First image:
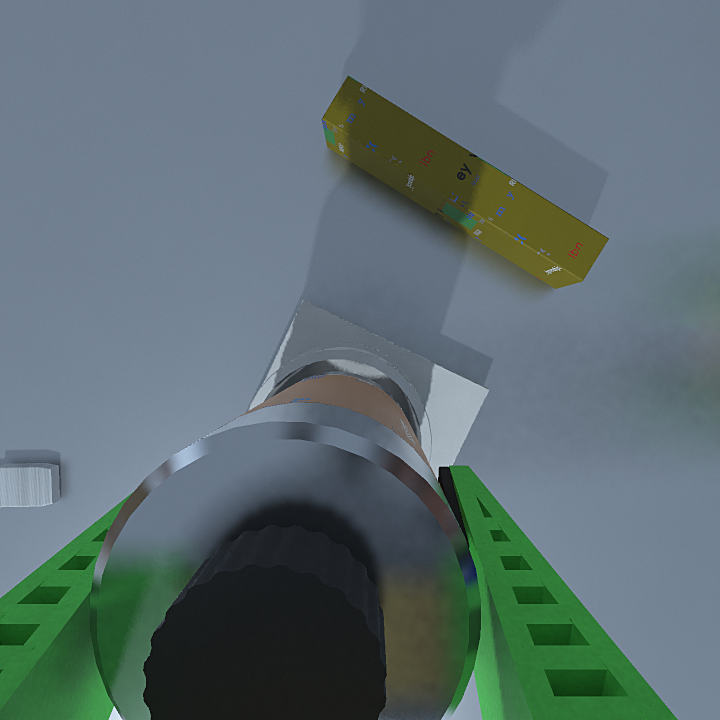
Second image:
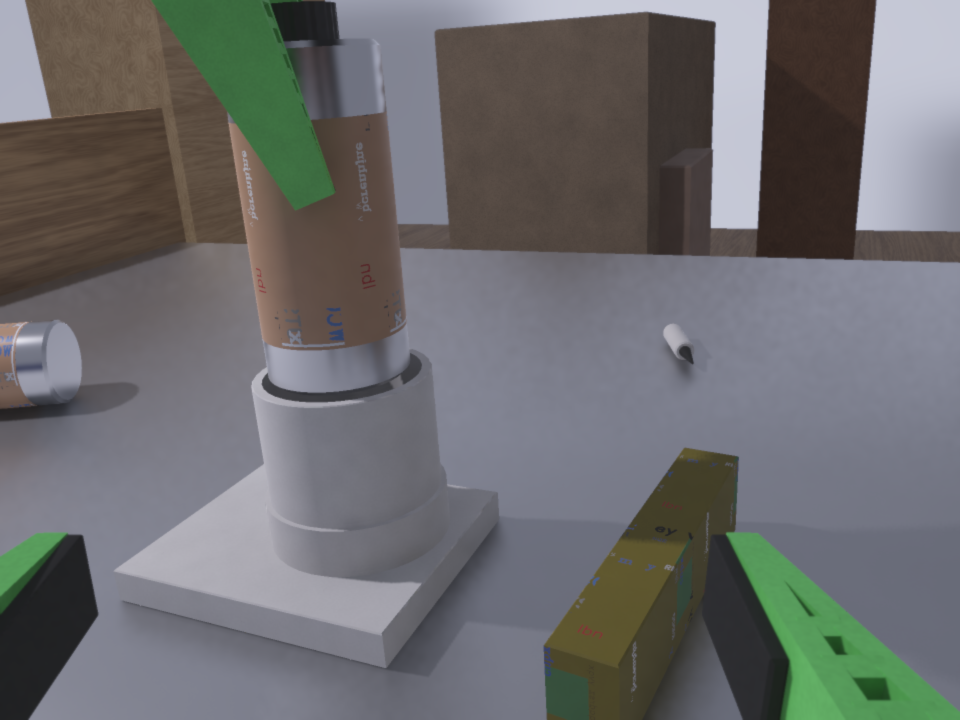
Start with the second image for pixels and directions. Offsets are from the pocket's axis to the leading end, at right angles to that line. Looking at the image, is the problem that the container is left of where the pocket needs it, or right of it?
It's left of it.

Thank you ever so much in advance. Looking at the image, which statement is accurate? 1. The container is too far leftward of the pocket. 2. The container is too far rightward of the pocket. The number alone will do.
1
